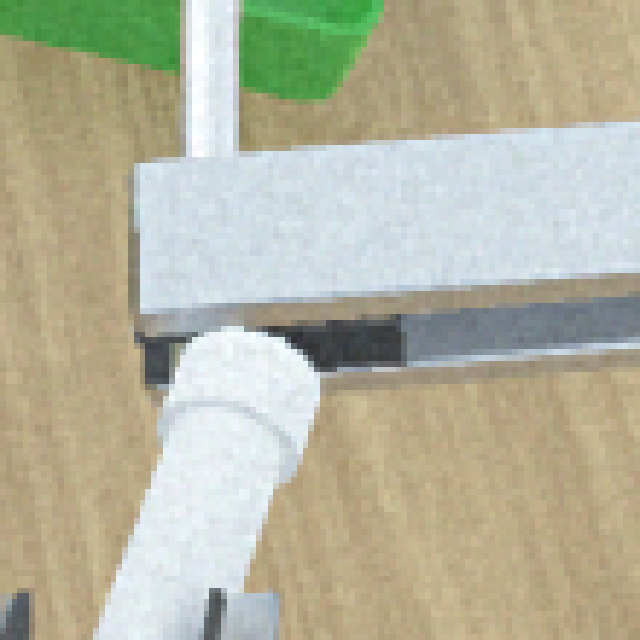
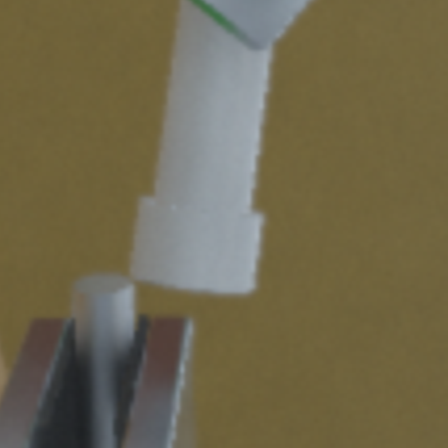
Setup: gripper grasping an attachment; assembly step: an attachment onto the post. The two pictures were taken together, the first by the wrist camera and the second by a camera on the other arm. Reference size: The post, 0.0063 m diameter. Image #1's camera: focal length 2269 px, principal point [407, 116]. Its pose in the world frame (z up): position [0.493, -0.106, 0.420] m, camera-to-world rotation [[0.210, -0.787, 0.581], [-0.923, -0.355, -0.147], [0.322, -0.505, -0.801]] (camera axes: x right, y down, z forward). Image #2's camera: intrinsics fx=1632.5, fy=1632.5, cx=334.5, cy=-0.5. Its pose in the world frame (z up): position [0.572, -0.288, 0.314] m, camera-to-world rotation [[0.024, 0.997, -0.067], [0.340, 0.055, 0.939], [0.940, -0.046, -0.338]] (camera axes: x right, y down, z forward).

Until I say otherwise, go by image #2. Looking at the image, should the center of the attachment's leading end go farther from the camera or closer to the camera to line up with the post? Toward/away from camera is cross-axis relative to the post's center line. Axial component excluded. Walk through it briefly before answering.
Image #2: leading end at [190, 283], post at [102, 283]
Image #1: leading end at [252, 374], post at [204, 414]
Let g be the gap along the axis, d the offset away from image #2's camera, and s the offset to the right in image #2
s ≈ 9.2 mm
In image #2 it looks -0.5 mm out along the axis: 0.94 g + 0.35 d - 0.01 s = -0.5
In image #1 it looks 4.2 mm across the axis (right is positive): -0.98 d - 0.21 s = 4.2
Solving: g = 1.9 mm, d = -6.3 mm
Answer: farther

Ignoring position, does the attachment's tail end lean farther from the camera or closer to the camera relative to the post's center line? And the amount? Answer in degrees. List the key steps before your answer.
If it were straight, the attachment would be seen about 70° from end-on
It's seen about 84° from end-on
Its tail end leans 84 - 70 = 14° farther from the camera, so its leading end points closer to the camera
Answer: farther, 14°

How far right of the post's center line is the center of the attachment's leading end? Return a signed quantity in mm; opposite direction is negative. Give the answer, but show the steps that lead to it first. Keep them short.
Leading end at [190, 283], post at [102, 283]
Gap along the axis ≈ 1.9 mm
Pushed straight on, it lands at [191, 300]
Its miss has a component of 87.9 px right
Scale that way ≈ 9.52 px/mm
Offset = 87.9 / 9.52 = 9.2 mm
Answer: 9.2

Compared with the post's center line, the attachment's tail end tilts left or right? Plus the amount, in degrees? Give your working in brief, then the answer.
Leading end at [190, 283]
20 mm back along its center line: [216, 92]
If it were straight, that would be at [186, 96]
The difference has a component of 31.5 px right
At about 9.7 px/mm, that's 31.5 / 9.7 = 3.2 mm
Its tail end leans asin(3.2 / 20) = 9° that way, so its leading end points left
Answer: right, 9°
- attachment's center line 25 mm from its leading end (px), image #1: [170, 607]
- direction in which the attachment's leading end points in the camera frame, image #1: [0.22, -0.68, 0.70]
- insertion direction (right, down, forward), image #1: [-0.04, -0.79, 0.61]
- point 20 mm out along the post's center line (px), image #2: [97, 103]
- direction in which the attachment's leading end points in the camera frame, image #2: [-0.13, 0.99, -0.08]
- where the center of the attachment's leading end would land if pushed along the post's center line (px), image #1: [252, 356]

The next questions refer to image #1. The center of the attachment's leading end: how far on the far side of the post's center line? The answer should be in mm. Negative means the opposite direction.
-10.3

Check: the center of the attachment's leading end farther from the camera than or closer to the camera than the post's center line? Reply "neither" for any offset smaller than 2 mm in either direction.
closer
